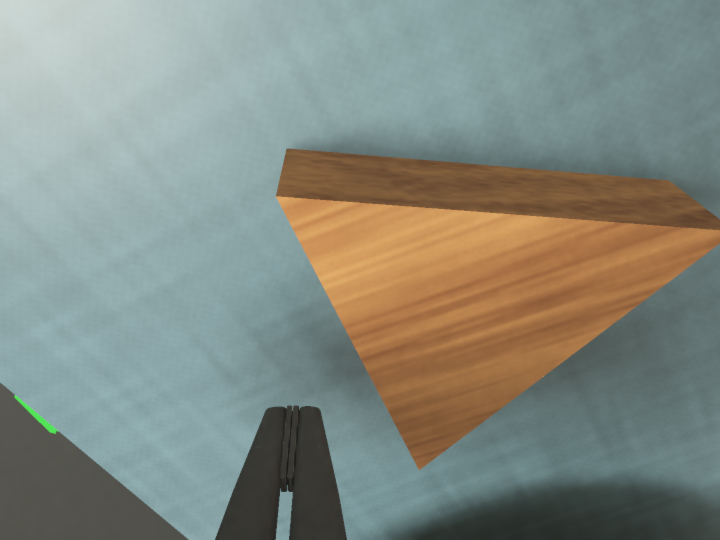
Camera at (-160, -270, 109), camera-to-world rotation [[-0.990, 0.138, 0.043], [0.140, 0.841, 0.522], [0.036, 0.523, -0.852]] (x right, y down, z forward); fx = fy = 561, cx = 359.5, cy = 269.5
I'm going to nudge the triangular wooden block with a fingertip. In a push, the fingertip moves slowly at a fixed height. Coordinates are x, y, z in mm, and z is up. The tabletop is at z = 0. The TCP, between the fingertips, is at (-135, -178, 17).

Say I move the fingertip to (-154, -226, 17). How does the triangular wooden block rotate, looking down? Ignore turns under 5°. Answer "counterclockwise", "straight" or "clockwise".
clockwise

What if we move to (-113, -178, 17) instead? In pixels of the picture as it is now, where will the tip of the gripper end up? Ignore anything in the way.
(200, 424)
